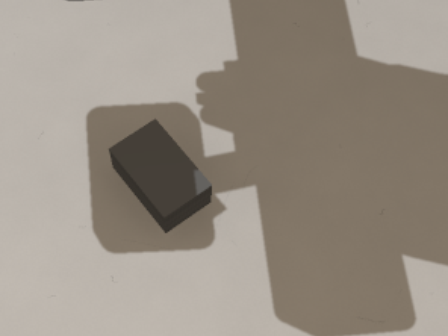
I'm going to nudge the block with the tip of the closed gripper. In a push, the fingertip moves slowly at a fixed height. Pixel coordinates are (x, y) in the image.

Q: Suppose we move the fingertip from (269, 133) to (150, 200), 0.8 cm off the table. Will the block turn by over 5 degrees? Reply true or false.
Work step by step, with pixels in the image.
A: In the image, it goes mostly left.
The center of mass is at (160, 175).
The push's line passes below the center of mass.
Pushing left, below the center of mass, turns it clockwise.
Answer: true
